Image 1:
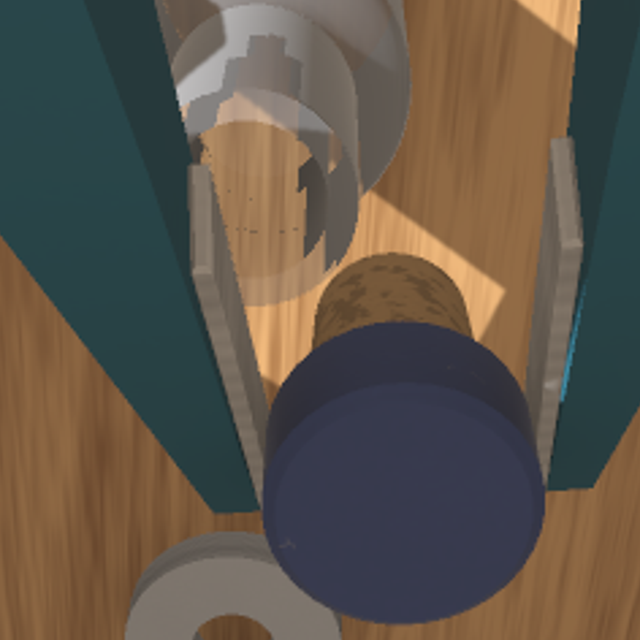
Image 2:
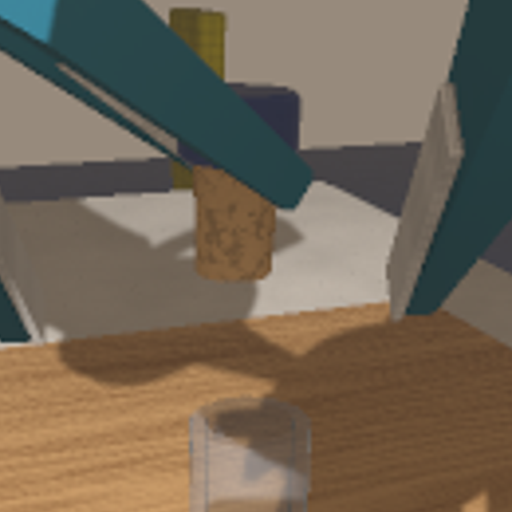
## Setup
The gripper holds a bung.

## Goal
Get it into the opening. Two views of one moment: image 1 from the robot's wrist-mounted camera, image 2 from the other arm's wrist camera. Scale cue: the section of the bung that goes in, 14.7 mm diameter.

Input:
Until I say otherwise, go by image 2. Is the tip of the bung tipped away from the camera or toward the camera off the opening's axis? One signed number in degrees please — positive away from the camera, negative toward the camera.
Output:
-1.0

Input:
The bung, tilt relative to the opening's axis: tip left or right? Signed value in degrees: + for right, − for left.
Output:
-1.5

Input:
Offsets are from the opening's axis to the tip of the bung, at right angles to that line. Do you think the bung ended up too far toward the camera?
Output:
No

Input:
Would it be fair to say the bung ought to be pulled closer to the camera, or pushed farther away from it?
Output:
pulled
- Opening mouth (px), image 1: [248, 201]
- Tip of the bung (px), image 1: [391, 326]
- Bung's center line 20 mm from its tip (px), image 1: [399, 442]
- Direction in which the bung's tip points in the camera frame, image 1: [-0.03, -0.63, 0.77]
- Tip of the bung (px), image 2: [233, 271]
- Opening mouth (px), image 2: [250, 420]
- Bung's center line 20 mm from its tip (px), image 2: [237, 156]
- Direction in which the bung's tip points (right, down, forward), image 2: [-0.03, 0.90, 0.44]
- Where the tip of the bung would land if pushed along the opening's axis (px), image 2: [231, 391]
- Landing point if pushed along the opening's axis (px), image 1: [385, 228]
